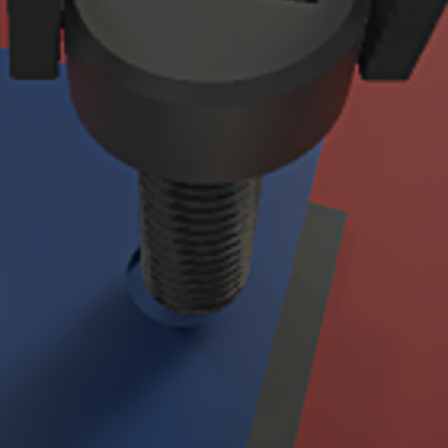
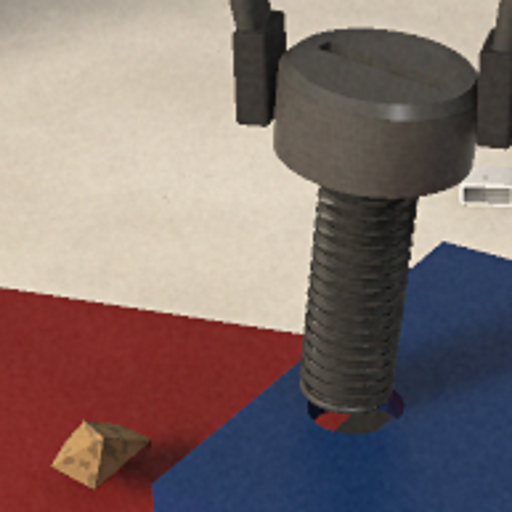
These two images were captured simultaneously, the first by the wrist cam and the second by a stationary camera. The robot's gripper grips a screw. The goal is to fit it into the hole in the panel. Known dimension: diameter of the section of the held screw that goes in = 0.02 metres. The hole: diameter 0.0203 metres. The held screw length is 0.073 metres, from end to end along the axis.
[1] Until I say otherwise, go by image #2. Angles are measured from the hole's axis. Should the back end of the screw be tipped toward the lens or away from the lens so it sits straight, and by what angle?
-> Away from the lens, 2.4°

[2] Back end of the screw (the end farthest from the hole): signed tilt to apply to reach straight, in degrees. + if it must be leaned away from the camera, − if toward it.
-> 2.4°

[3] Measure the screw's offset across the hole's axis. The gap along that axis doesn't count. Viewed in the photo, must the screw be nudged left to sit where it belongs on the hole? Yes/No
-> No

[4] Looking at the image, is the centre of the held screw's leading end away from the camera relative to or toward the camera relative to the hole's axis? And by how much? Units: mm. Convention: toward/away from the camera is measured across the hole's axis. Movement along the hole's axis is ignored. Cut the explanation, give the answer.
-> 1.0 mm away

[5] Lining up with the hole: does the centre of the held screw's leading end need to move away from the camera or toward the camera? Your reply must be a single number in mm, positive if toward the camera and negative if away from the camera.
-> 1.0

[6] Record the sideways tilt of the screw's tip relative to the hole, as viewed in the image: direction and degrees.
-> Left, 6.0°

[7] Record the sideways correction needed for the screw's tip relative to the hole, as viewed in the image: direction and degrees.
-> Right, 6.0°
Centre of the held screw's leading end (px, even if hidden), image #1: [194, 271]
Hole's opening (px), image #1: [179, 278]
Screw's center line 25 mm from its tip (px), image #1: [199, 195]
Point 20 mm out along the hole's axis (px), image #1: [194, 222]
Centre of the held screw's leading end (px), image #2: [345, 388]
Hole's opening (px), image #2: [355, 406]
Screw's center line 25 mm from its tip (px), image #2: [357, 286]
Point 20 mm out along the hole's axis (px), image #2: [355, 323]
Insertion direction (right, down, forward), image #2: [-0.01, 0.86, 0.51]
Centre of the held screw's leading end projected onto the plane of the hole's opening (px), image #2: [345, 403]
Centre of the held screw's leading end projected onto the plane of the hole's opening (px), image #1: [191, 280]

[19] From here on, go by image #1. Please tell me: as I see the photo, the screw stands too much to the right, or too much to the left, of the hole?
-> Too much to the right

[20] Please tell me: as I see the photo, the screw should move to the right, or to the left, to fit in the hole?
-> To the left
